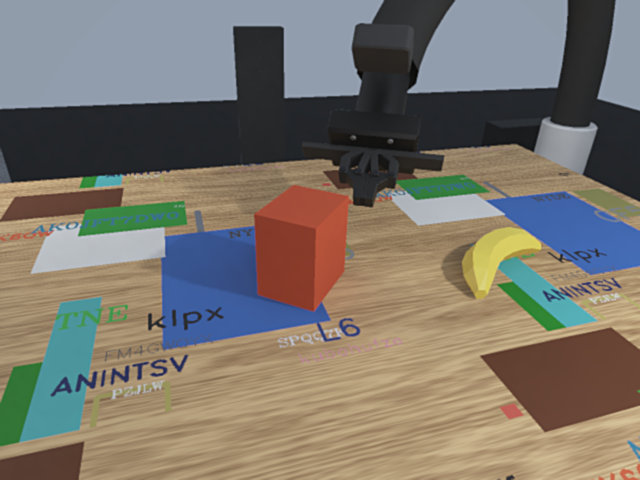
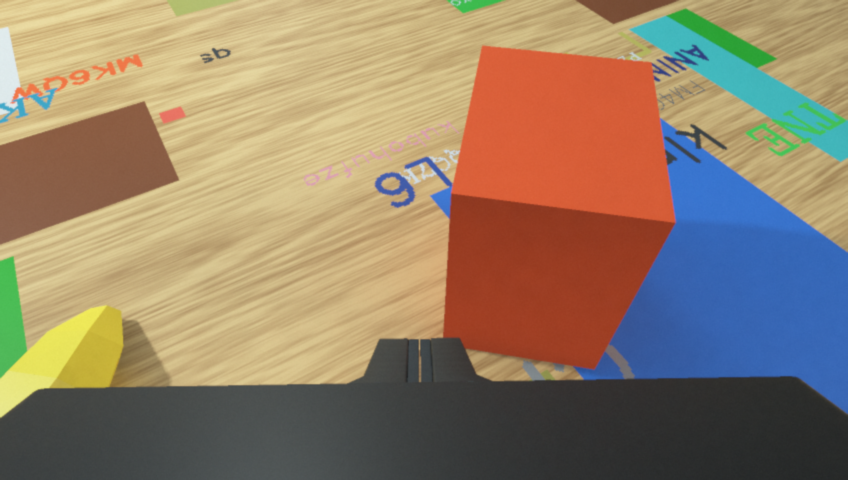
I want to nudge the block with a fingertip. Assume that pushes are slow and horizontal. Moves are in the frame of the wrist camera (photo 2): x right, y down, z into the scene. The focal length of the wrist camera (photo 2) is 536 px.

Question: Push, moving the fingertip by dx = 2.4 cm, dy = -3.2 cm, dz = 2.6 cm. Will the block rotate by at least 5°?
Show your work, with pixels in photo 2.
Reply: The push goes from (419, 368) to (510, 229).
In photo 2, it goes mostly up.
The center of mass is at (540, 212). Projected to the push's height, it's at (549, 174).
The push's line passes through the center of mass.
Pushing up, through the center of mass, slides it with almost no turn.
Answer: No.
